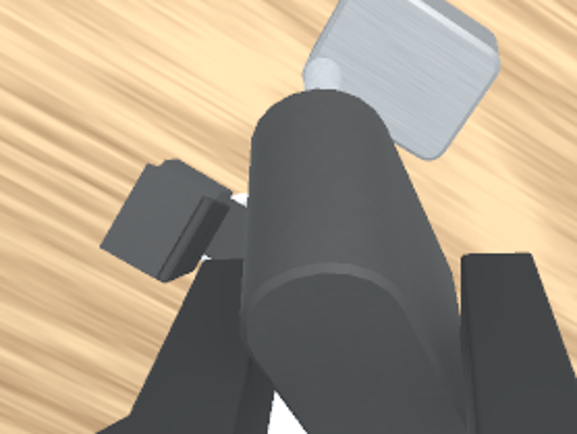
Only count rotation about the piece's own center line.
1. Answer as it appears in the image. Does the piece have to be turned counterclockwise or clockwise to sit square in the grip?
Clockwise

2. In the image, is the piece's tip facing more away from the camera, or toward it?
Away

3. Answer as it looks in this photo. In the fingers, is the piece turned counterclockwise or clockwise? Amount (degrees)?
Counterclockwise, 19°

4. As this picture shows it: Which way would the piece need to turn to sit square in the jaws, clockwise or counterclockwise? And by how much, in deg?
Clockwise, 19°
